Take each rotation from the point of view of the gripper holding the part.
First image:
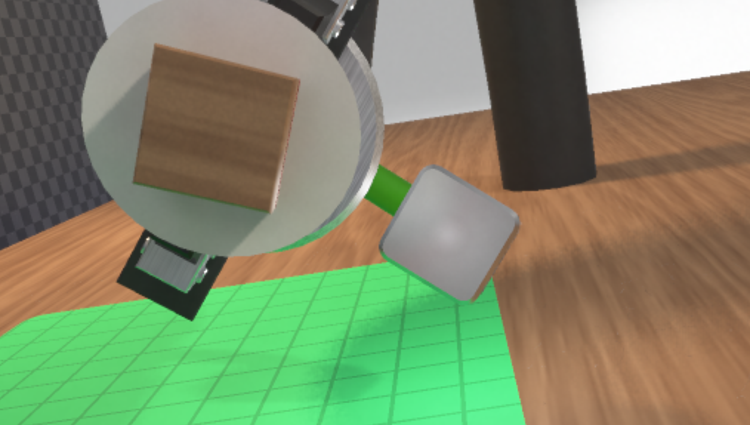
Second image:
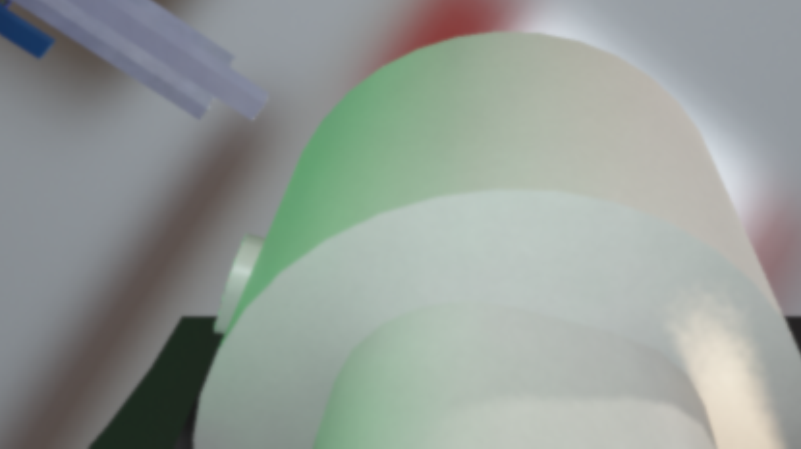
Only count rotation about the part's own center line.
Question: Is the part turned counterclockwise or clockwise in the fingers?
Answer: Clockwise
